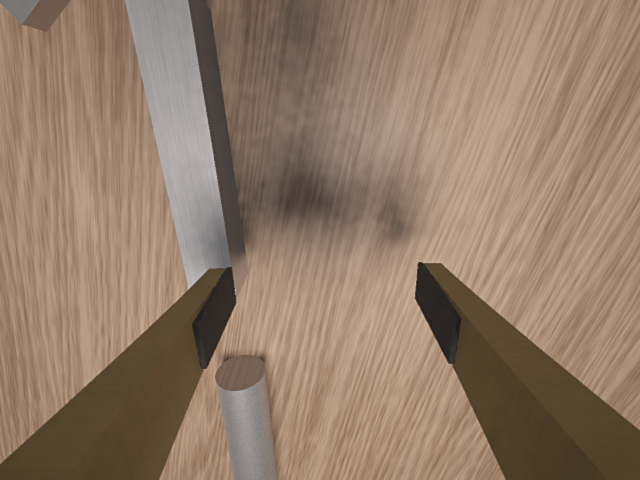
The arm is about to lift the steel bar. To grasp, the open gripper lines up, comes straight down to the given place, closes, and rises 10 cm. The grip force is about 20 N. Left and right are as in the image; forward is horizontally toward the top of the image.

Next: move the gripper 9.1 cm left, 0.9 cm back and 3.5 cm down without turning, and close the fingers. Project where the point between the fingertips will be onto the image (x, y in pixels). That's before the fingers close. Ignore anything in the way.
(148, 265)

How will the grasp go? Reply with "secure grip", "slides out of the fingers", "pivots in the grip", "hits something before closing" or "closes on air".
hits something before closing

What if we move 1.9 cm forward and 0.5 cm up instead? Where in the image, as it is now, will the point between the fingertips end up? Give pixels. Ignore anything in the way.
(325, 243)

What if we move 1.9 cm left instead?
(279, 282)

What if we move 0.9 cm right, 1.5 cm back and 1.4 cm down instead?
(344, 296)

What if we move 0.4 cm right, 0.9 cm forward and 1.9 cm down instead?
(332, 245)

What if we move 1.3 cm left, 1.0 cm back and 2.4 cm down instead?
(297, 277)

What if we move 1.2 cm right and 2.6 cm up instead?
(363, 320)

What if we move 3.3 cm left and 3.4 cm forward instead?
(236, 201)
